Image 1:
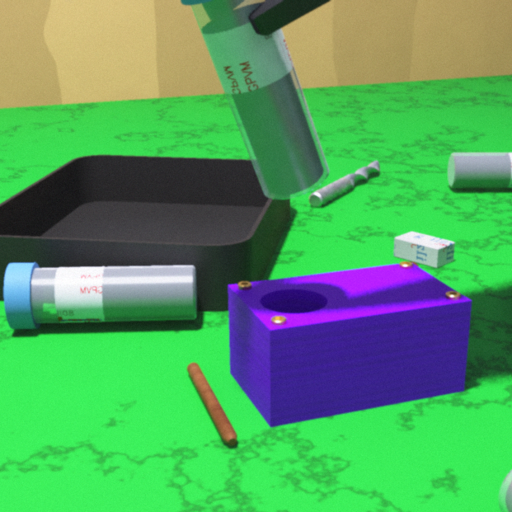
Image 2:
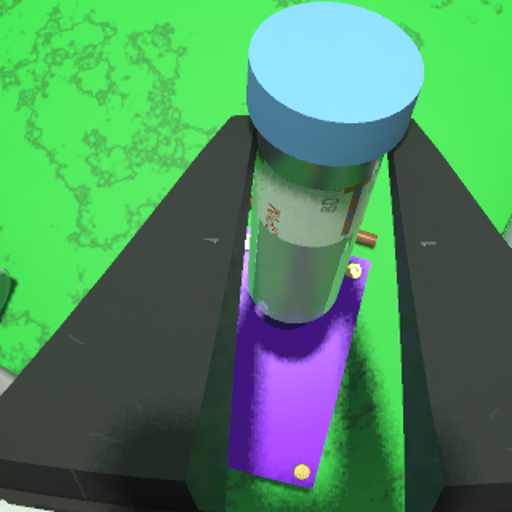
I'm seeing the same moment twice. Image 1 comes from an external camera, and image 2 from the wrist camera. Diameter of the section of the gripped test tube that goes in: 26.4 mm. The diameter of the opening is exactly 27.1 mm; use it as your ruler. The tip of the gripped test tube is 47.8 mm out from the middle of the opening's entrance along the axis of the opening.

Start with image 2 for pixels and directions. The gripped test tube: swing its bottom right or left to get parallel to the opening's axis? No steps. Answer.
Right
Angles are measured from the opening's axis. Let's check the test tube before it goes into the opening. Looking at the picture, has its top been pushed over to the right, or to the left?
Right
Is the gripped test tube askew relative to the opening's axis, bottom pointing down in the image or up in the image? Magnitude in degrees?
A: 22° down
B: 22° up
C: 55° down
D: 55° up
A
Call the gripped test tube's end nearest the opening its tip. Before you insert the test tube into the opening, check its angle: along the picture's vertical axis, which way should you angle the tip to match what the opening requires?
Up
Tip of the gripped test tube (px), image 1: x=297, y=183
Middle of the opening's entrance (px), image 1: x=293, y=301
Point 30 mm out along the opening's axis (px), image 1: x=294, y=228
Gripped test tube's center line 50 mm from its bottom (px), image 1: x=251, y=59
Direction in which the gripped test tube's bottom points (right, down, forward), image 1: [0.32, 0.79, 0.52]
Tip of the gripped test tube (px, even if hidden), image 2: x=293, y=282
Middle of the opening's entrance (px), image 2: x=287, y=292
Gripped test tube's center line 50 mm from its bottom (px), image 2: x=313, y=180
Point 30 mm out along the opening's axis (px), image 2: x=290, y=284
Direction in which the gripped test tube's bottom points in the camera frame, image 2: [-0.12, 0.57, 0.81]
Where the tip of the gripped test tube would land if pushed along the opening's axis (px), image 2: x=287, y=295
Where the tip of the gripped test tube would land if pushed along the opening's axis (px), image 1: x=296, y=300
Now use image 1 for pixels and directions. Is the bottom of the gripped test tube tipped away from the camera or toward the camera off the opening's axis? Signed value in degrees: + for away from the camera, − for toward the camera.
11
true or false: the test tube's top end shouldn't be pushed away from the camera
false
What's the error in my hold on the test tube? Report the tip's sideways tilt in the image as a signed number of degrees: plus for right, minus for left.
19°
